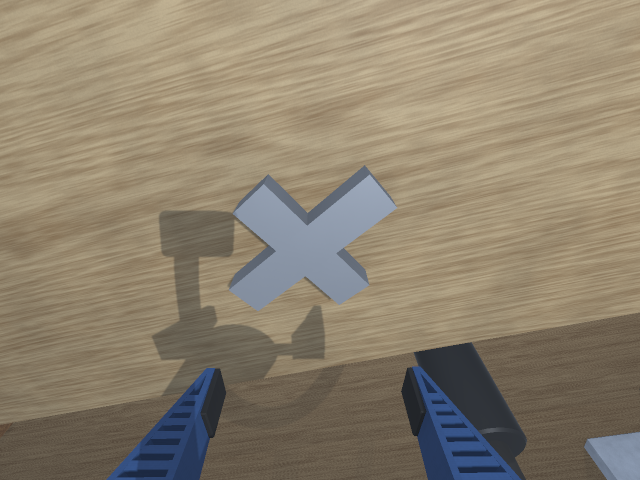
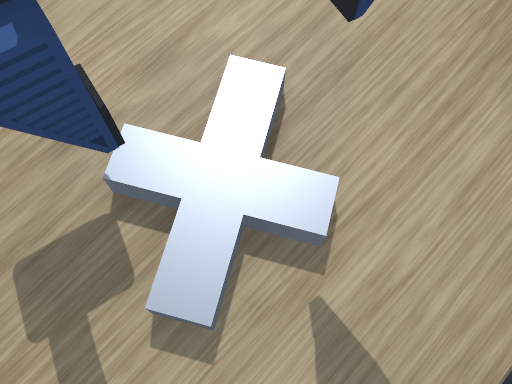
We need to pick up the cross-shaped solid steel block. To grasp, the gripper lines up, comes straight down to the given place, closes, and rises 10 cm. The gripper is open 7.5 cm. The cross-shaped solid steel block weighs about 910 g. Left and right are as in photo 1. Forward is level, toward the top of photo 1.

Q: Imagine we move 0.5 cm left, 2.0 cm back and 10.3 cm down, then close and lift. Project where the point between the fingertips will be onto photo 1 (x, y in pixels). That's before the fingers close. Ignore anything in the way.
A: (308, 270)

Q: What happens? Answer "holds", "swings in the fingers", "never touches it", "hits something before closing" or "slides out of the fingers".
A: hits something before closing

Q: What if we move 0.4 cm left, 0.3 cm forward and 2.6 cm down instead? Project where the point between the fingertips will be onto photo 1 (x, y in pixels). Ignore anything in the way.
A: (305, 327)

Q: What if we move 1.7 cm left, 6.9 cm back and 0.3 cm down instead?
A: (283, 454)

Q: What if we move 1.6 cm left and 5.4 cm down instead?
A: (285, 293)
